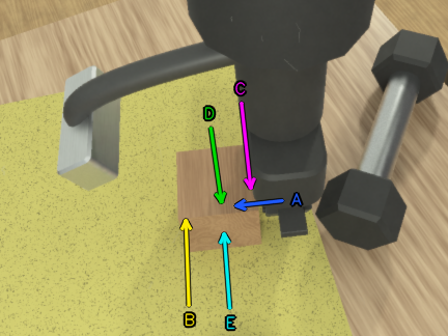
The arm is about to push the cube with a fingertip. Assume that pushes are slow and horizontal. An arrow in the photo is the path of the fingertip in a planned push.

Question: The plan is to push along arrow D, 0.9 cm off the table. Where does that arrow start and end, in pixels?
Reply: From [210, 128] to [221, 201]

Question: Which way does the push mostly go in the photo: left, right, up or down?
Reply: down

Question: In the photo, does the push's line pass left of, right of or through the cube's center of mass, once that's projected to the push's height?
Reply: Through it

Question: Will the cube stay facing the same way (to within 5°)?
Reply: Yes.
